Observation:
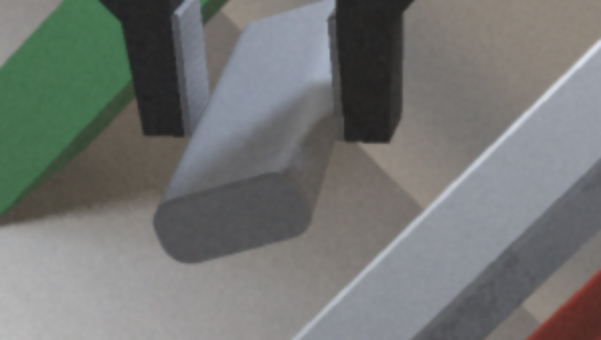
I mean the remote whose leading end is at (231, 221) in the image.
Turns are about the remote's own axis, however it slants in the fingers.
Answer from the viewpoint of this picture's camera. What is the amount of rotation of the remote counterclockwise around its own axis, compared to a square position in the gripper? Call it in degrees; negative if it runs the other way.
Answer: 16
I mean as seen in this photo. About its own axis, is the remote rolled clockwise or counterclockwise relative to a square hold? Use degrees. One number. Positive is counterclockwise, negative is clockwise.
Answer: 16
